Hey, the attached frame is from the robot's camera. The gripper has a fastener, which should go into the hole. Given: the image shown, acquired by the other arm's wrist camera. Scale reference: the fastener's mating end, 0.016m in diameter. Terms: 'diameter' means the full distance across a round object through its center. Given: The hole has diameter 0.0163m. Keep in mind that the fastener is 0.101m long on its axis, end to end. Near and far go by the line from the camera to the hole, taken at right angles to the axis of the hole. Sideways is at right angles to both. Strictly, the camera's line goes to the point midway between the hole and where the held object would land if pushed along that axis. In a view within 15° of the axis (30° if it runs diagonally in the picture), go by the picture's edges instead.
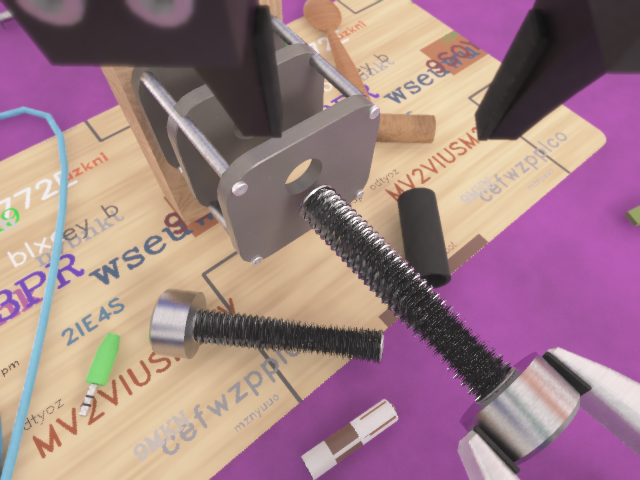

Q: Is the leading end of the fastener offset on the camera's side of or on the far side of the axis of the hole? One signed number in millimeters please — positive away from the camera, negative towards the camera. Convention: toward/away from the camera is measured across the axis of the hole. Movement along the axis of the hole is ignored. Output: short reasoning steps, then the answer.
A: Leading end at (314, 199), hole at (303, 177)
Gap along the axis ≈ 5.7 mm
Pushed straight in, it lands at (304, 189)
Its miss has a component of 9.6 px away from the camera
Scale that way ≈ 1.37 px/mm
Offset = 9.6 / 1.37 = 7.0 mm
Answer: 7.0
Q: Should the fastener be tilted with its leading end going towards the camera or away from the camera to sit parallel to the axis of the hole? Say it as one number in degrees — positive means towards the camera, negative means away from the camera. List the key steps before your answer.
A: Leading end at (314, 199)
50 mm back along its center line: (412, 300)
If it were straight, that would be at (408, 303)
The difference has a component of 0.3 px away from the camera
At about 0.46 px/mm, that's 0.3 / 0.46 = 0.7 mm
Its back end leans asin(0.7 / 50) = 1° that way, so its leading end points towards the camera
Answer: -1
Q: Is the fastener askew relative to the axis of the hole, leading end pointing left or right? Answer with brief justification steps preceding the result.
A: Leading end at (314, 199)
50 mm back along its center line: (412, 300)
If it were straight, that would be at (408, 303)
The difference has a component of 4.5 px right
At about 3.13 px/mm, that's 4.5 / 3.13 = 1.4 mm
Its back end leans asin(1.4 / 50) = 2° that way, so its leading end points left
Answer: Left
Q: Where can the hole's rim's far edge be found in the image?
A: (311, 185)
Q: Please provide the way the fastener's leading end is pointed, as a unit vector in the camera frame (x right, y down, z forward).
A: [-0.64, -0.68, 0.35]
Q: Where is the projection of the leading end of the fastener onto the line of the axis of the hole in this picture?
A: (313, 187)
